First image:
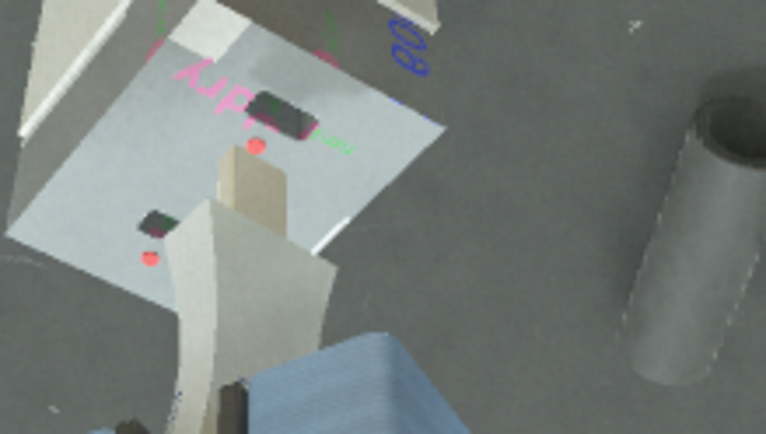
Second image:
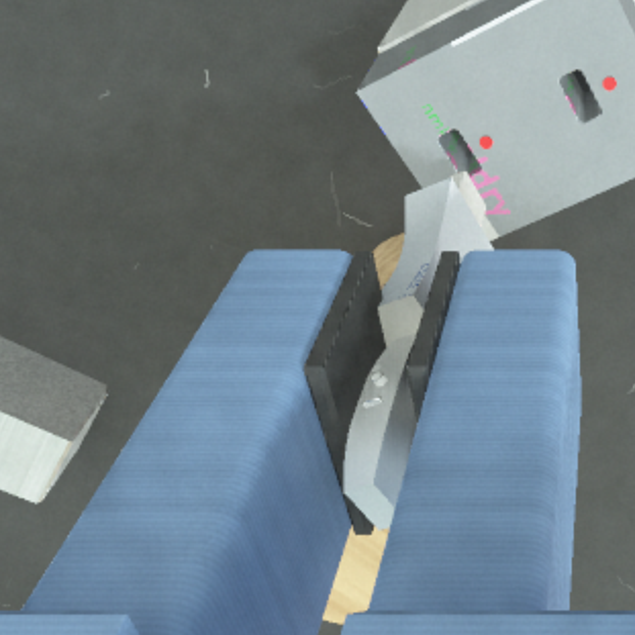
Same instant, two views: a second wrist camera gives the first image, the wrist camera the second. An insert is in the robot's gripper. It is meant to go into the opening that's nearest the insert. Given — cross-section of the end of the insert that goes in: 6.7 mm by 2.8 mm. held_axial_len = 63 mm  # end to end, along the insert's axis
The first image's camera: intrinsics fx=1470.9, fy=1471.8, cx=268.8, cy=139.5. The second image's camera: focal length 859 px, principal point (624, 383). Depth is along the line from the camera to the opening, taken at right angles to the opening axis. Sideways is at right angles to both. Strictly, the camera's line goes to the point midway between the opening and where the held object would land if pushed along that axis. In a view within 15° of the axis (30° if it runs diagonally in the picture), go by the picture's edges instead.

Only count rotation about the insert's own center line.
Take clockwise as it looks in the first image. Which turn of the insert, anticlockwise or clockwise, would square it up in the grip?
Clockwise
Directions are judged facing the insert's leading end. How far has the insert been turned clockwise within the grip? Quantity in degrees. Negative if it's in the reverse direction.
22
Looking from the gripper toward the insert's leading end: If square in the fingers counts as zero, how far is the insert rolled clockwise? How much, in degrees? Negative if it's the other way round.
-22
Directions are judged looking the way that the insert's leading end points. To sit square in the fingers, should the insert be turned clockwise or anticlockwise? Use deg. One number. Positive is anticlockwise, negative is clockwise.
-22
